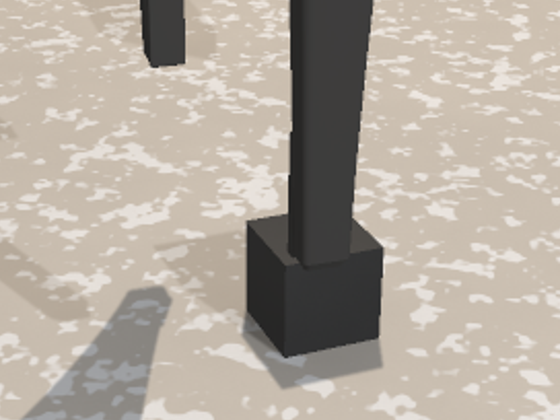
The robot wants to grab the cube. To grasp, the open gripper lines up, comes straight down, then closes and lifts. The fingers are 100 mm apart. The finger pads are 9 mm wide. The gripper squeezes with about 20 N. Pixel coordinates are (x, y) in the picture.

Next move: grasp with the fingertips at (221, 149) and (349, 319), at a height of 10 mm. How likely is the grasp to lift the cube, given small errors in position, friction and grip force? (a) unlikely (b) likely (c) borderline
b
